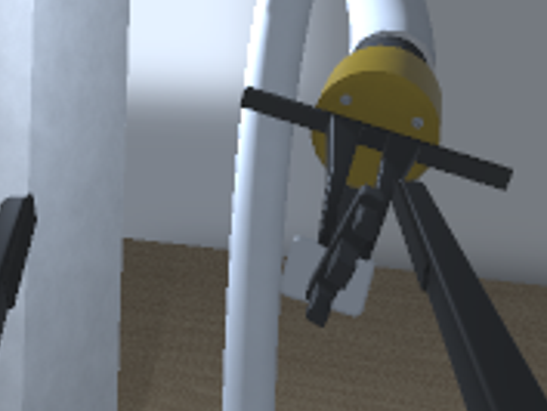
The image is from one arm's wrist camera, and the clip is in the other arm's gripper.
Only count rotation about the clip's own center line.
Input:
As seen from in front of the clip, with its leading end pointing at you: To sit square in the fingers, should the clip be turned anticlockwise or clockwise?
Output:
Anticlockwise

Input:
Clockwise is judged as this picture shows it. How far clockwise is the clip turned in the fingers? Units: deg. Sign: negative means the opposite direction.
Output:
11

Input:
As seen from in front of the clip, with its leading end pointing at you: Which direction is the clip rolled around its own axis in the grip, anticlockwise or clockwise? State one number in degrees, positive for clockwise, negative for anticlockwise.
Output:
11

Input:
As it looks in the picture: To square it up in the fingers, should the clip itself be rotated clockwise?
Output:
No
